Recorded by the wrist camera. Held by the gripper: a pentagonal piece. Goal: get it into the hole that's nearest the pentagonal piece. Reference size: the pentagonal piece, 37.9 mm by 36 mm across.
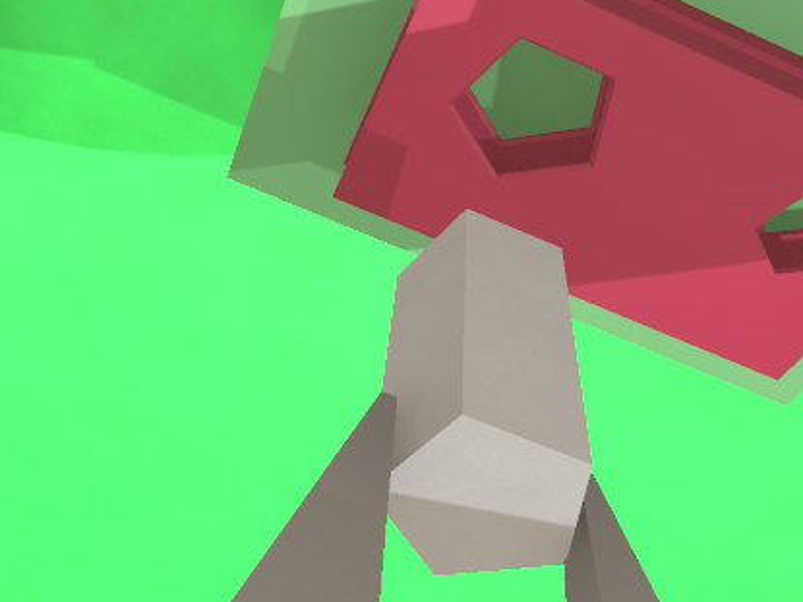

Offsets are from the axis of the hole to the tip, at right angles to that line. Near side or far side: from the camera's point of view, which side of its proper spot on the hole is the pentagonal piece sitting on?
Far side
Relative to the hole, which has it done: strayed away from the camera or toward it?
away
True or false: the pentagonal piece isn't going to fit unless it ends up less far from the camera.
True
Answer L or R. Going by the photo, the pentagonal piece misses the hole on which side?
L
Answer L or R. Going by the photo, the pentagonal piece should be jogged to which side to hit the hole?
R
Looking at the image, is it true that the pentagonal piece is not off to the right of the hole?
Yes
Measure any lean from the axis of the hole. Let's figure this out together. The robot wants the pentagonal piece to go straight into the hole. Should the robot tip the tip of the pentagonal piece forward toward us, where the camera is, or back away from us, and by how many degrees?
Forward toward us, 10 degrees.
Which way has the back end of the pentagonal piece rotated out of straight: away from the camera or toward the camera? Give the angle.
Toward the camera, 10°
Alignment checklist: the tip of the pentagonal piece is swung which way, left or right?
left
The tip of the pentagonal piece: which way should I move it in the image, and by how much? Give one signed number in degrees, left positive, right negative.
-4°
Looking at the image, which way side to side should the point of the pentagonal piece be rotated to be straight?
Right
